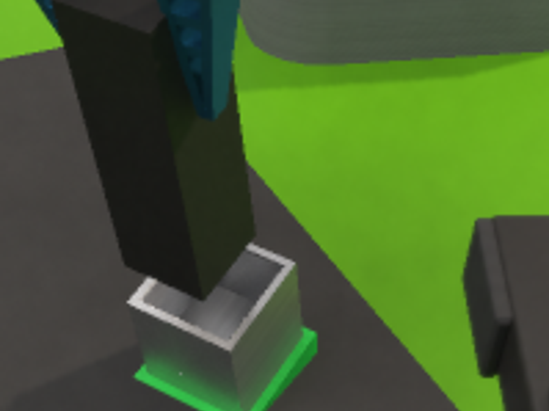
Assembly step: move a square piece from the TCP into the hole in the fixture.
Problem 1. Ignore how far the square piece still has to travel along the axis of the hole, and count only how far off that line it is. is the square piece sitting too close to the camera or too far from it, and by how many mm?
too close to the camera, 4 mm

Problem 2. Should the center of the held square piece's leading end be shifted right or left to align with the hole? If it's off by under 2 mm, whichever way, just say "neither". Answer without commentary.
Right

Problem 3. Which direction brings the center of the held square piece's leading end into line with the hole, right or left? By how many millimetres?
Right, 4 mm
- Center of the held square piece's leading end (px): [190, 250]
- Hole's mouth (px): [211, 282]
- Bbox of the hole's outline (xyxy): [140, 230, 282, 339]
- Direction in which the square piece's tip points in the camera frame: [0.10, 0.63, 0.77]
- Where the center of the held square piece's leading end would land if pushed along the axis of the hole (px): [200, 297]
